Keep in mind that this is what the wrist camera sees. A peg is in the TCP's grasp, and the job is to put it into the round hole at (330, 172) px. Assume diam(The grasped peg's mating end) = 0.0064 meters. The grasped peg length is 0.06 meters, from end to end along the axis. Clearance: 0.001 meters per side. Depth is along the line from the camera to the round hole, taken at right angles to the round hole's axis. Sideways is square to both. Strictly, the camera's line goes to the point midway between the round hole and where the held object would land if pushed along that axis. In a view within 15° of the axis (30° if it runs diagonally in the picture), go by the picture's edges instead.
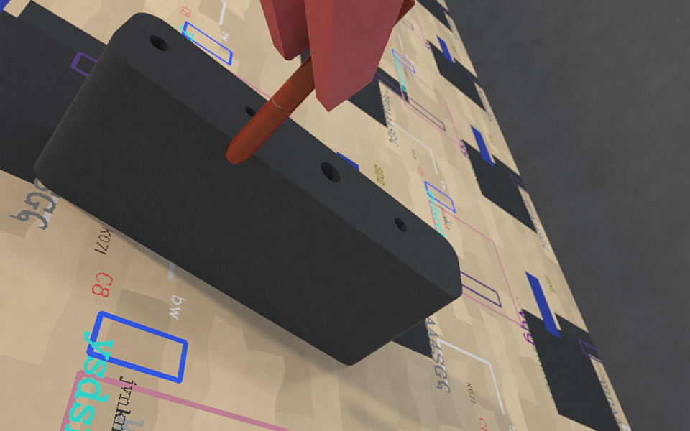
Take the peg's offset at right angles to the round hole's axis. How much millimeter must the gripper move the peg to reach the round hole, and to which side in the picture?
23 mm to the right

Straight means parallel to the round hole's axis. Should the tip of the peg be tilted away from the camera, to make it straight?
Yes

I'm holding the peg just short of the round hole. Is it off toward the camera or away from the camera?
It's off toward the camera.

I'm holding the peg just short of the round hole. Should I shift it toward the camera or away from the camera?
I should shift it away from the camera.
